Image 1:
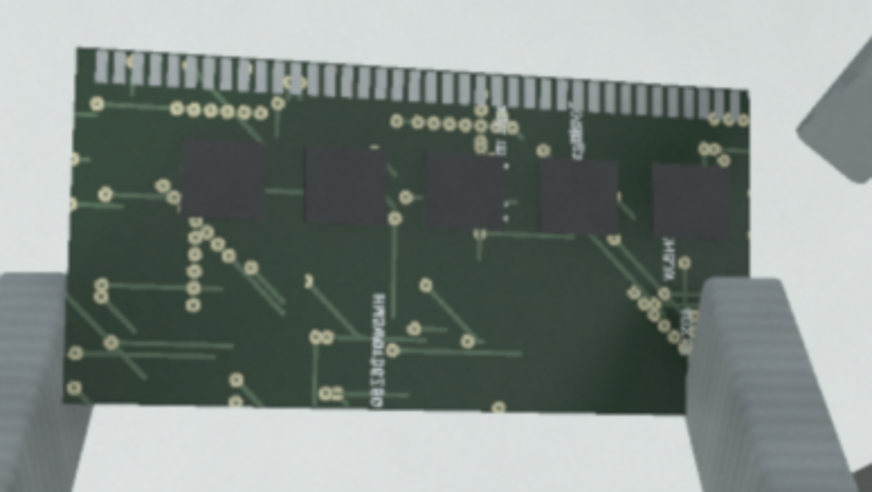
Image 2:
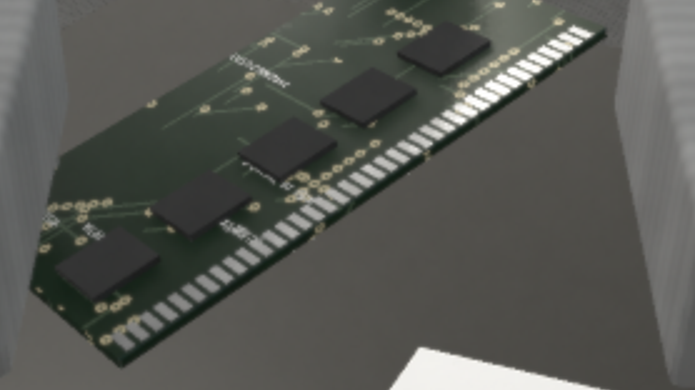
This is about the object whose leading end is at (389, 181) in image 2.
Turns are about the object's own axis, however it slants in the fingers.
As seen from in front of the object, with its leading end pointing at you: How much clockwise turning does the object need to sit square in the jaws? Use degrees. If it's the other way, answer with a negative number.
+12
